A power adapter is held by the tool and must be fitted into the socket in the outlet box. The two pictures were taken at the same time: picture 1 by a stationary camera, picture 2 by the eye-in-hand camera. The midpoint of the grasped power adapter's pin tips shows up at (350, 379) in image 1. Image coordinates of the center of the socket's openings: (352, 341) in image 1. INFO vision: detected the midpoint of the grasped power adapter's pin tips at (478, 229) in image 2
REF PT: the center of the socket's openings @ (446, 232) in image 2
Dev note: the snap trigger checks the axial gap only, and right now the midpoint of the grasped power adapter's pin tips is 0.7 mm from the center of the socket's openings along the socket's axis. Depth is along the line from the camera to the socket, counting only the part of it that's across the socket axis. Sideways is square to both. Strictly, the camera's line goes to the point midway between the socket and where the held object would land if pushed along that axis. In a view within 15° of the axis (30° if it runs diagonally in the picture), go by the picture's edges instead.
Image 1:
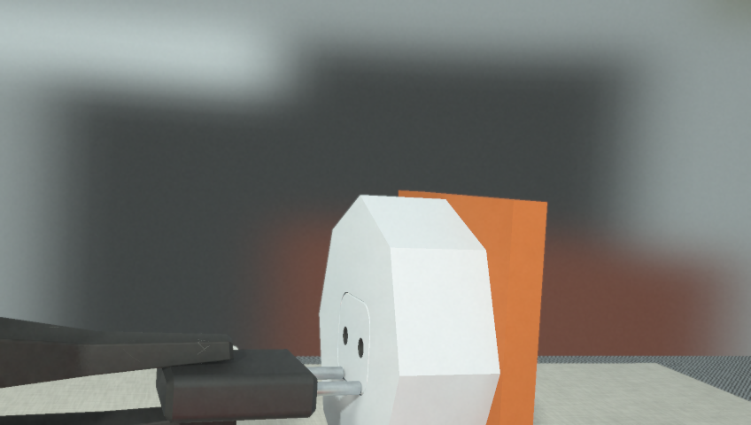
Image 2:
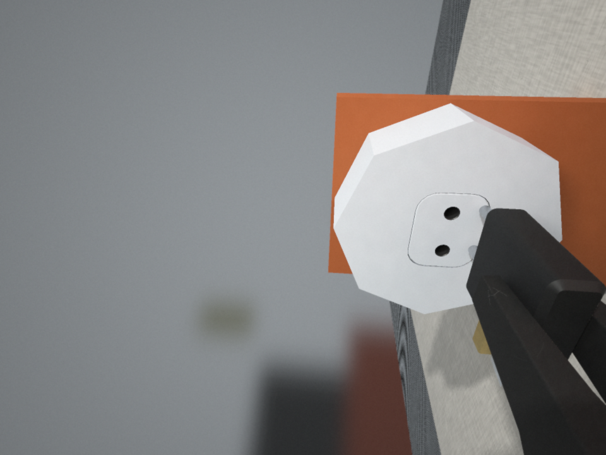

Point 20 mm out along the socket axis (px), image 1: (293, 342)
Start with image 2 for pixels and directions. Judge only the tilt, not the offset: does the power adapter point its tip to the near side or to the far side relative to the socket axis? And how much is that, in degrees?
3° to the far side
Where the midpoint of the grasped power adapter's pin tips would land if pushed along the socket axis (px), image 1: (352, 379)
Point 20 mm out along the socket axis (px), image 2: (460, 260)
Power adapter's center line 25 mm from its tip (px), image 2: (502, 263)
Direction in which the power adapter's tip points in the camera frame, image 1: [0.94, 0.05, 0.34]
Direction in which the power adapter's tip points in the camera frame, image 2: [0.10, -0.47, 0.87]
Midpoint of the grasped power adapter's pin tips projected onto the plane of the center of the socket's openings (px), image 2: (477, 229)
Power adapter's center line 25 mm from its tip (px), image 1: (276, 381)
